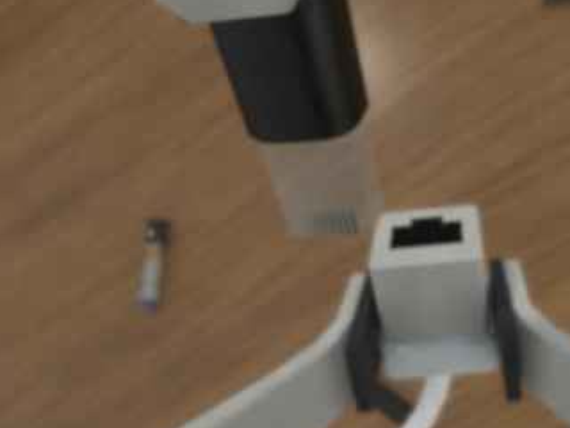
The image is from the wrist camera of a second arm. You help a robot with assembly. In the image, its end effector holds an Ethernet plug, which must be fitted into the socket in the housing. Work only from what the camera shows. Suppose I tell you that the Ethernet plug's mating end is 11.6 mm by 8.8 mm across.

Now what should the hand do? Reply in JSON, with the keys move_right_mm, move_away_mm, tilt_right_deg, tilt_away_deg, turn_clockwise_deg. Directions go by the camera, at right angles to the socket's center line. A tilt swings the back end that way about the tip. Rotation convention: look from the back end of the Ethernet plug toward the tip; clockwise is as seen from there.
{"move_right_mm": 12.7, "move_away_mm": 11.8, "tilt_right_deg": 1, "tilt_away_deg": 4, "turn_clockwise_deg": -8}
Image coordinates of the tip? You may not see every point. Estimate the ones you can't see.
[339, 223]
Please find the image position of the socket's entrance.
[426, 234]
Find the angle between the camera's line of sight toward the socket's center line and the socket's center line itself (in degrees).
59
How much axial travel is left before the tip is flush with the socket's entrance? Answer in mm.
11.7 mm
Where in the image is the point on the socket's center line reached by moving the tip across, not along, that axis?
[417, 172]
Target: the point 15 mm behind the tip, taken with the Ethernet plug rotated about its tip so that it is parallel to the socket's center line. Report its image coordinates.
[313, 118]
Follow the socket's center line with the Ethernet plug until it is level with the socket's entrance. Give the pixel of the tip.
[355, 289]
